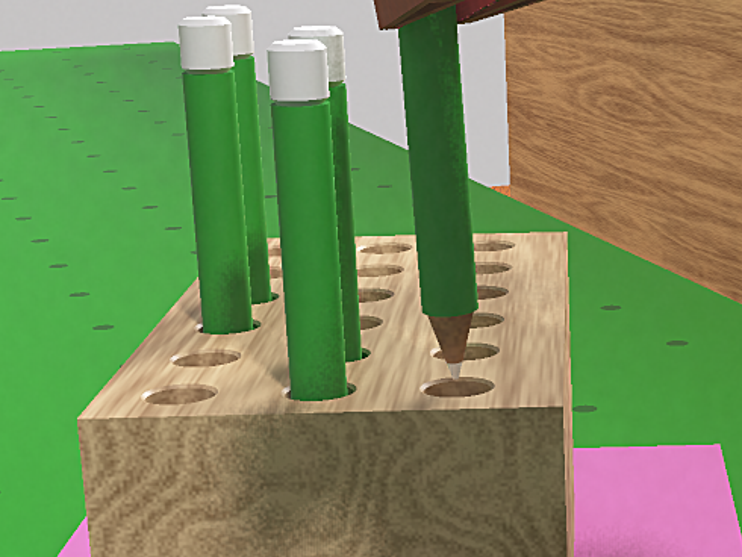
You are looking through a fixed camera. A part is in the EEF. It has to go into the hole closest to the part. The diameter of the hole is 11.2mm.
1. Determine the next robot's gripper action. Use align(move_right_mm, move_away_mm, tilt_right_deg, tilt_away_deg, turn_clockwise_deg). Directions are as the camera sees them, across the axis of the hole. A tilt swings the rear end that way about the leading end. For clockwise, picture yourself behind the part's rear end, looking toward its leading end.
align(0.2, 0.8, 2, 1, 0)
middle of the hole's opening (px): (457,387)
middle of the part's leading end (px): (455,378)
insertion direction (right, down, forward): [0.01, 0.96, 0.27]
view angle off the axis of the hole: 74°
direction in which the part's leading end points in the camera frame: [0.05, 0.95, 0.29]
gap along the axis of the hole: 2 mm
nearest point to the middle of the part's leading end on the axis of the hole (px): (456,377)
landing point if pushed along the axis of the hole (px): (456,388)
